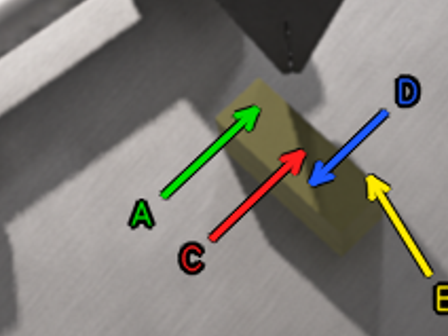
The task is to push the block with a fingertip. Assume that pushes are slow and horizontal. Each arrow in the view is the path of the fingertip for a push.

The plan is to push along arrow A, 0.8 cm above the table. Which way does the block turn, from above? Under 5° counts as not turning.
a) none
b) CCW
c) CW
c
